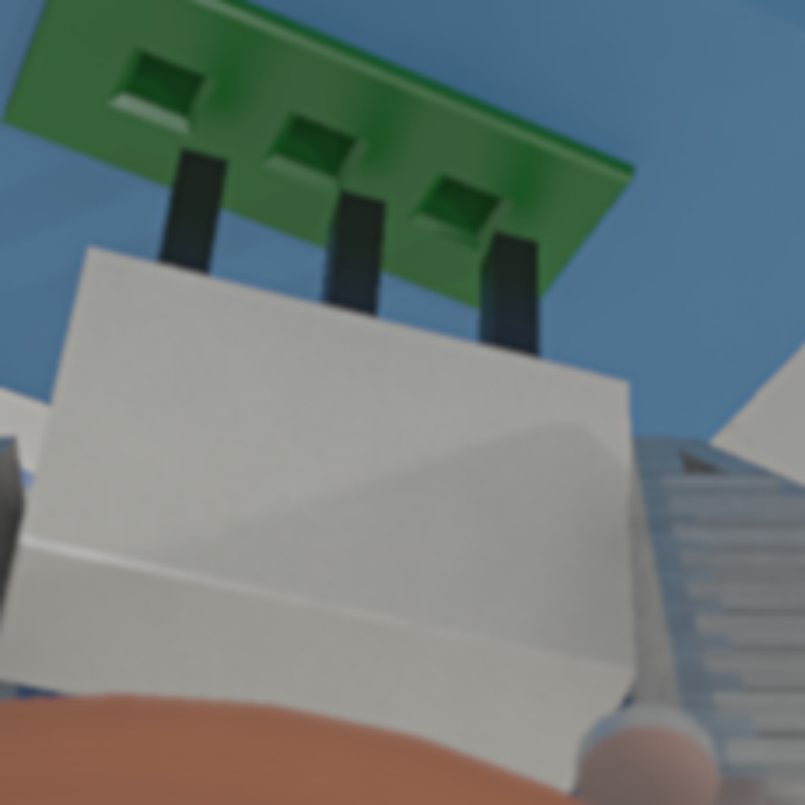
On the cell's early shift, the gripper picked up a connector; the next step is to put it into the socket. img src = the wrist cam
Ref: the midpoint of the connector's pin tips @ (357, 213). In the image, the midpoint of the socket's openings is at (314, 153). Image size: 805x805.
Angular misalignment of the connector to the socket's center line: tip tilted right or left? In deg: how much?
left, 4°
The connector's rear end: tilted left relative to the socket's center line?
no
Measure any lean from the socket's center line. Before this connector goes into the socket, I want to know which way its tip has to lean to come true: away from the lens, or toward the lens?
Toward the lens
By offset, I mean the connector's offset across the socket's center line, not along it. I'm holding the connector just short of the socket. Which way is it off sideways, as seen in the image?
Right.
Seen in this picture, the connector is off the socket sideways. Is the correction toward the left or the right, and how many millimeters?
Toward the left, 4.0 mm
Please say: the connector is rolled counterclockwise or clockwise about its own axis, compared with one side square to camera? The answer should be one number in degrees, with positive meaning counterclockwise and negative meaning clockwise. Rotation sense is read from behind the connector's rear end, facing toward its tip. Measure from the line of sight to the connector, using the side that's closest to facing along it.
-11
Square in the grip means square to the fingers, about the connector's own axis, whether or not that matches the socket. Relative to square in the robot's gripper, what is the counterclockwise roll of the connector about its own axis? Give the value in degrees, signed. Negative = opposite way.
-19
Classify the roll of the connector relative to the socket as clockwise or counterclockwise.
counterclockwise
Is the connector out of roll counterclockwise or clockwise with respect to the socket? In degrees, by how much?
counterclockwise, 8°
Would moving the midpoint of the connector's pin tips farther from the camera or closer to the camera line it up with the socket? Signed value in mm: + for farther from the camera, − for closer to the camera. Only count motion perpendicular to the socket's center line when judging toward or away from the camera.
-2.0
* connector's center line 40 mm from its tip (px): (319, 618)
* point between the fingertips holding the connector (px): (328, 521)
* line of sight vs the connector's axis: 38°
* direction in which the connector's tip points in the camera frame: [0.00, -0.72, 0.70]
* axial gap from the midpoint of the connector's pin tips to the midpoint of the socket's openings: 3.1 mm
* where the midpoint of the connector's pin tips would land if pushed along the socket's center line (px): (363, 183)
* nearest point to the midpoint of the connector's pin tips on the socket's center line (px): (308, 183)
